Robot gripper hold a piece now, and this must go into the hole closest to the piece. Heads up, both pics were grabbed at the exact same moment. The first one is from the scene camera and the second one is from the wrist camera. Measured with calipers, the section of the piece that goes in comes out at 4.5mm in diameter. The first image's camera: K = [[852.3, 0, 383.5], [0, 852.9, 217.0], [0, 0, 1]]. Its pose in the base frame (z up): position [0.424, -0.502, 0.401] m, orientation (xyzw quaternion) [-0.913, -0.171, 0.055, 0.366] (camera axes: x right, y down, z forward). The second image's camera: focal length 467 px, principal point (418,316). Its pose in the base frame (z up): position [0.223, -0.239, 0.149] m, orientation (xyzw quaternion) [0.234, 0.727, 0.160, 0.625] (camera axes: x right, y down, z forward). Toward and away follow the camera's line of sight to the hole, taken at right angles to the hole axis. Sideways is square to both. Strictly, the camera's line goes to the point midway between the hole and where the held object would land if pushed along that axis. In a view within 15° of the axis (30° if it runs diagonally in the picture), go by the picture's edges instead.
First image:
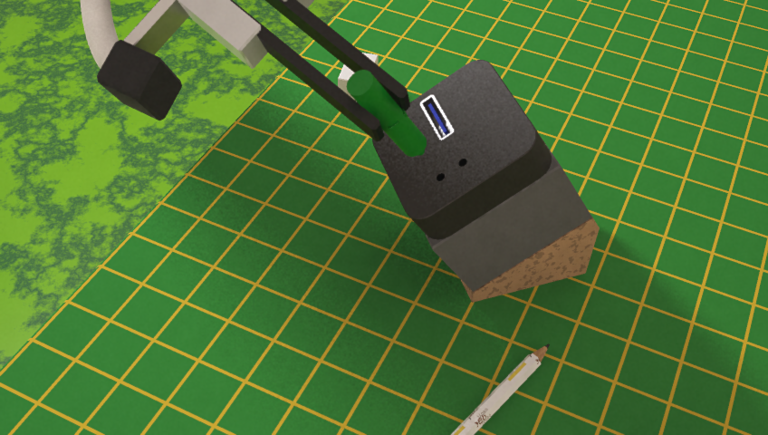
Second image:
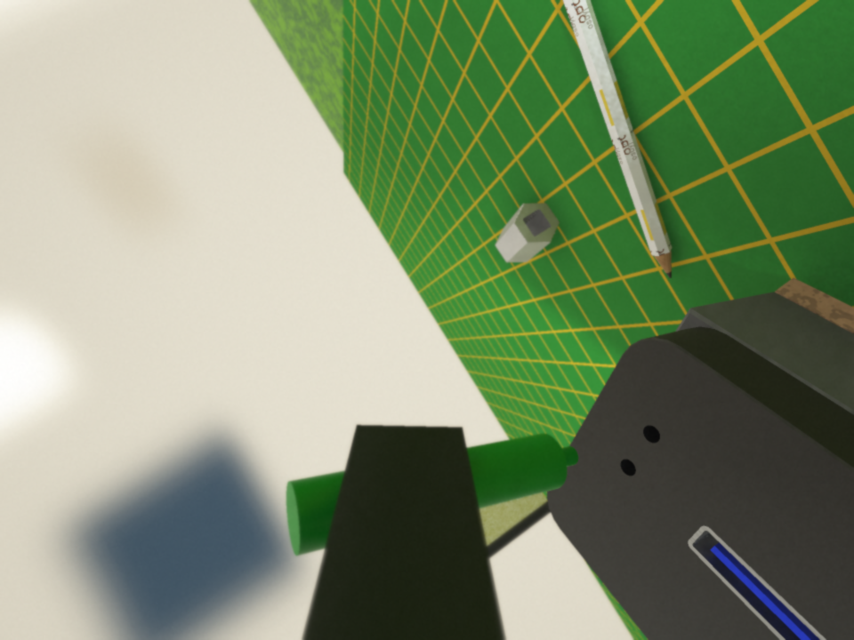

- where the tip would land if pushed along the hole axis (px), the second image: (640,428)
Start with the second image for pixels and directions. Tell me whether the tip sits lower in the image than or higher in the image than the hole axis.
higher
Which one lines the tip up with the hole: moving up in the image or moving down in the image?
down
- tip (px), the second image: (572,455)
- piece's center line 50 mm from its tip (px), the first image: (377,102)
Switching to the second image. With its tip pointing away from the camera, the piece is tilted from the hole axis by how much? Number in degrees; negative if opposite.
-3
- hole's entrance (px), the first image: (440,177)
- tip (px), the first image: (420,151)
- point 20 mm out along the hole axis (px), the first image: (423,157)
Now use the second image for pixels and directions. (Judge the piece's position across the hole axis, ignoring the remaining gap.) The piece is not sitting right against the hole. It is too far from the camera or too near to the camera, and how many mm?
Too far from the camera, by 2.2 mm.
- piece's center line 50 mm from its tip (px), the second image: (380,497)
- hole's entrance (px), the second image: (651,434)
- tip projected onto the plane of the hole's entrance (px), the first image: (444,180)
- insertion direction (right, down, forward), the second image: [0.85, -0.11, 0.52]
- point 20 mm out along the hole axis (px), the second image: (604,453)
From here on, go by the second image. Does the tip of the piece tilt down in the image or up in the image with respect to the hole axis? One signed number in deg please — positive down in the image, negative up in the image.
7
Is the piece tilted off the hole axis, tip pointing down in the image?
yes
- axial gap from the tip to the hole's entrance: 28.0 mm
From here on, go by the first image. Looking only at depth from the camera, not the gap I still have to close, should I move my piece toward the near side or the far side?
Toward the far side.
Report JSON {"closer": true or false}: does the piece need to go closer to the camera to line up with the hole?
{"closer": false}
